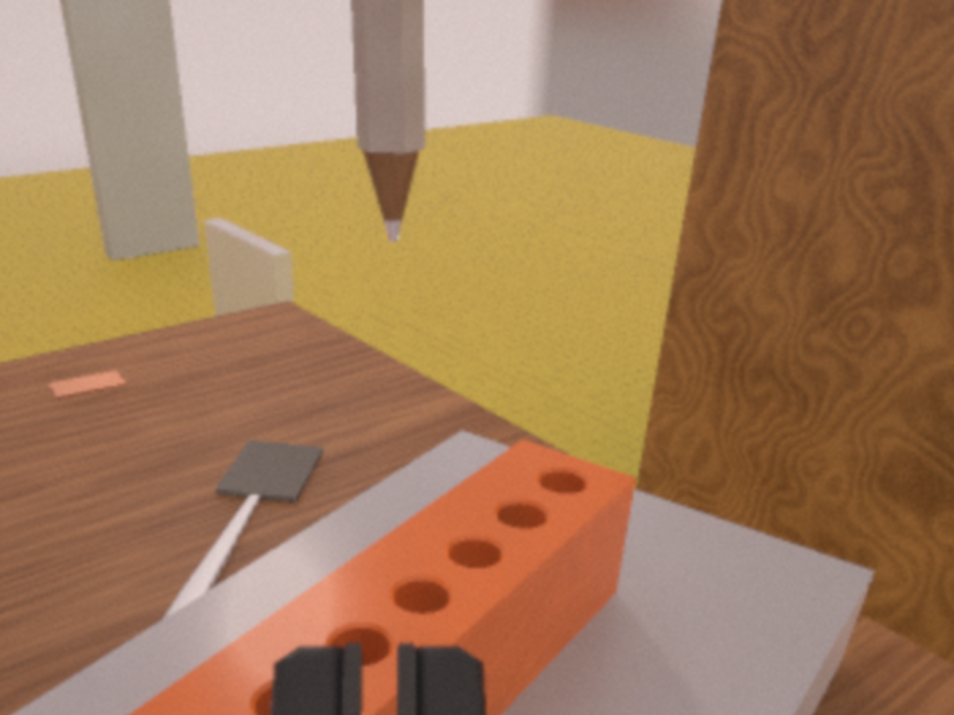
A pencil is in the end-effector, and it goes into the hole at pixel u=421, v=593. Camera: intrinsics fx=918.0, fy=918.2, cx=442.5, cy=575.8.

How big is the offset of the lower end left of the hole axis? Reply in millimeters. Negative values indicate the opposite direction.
5.2
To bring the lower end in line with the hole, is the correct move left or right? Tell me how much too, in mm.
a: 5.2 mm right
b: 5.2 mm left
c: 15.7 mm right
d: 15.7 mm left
a
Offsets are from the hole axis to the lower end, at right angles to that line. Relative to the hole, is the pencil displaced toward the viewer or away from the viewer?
Toward the viewer
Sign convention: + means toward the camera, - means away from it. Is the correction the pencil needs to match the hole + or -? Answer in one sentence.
The correction is -.
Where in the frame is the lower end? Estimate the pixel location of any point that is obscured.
(393, 241)
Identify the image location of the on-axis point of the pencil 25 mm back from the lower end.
(388, 35)
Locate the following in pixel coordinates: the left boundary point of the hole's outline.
(393, 593)
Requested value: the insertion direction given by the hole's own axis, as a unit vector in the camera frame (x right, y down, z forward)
[-0.03, 0.81, 0.58]
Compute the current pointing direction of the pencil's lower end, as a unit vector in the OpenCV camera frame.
[0.00, 0.84, 0.55]
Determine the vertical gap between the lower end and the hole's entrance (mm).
69.0 mm
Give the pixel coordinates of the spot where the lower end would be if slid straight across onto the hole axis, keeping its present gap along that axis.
(429, 224)
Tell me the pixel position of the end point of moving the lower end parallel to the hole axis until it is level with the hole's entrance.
(393, 624)
